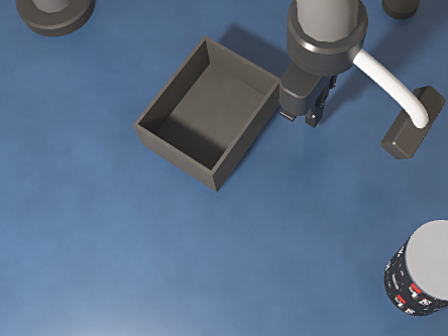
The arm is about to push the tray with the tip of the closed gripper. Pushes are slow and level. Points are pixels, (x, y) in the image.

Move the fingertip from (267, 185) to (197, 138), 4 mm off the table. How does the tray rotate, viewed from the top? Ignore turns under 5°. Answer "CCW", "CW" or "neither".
CW
